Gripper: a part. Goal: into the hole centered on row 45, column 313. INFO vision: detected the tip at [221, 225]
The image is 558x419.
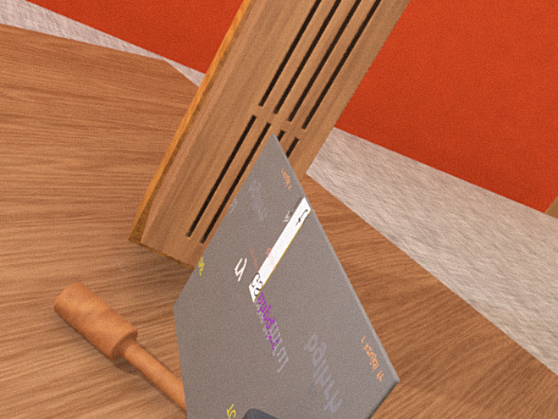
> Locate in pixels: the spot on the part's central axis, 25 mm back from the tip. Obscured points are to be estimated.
[236, 281]
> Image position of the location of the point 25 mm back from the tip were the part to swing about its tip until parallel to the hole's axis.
[217, 273]
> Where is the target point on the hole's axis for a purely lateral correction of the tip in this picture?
[346, 118]
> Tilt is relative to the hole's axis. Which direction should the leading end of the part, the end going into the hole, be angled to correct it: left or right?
right
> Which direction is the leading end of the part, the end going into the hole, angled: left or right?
left
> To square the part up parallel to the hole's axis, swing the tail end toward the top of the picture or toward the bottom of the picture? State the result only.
up
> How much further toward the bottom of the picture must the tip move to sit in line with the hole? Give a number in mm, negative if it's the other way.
-26.7
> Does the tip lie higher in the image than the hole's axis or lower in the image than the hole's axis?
lower
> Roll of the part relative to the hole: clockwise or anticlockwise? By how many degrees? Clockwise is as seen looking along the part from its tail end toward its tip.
0°
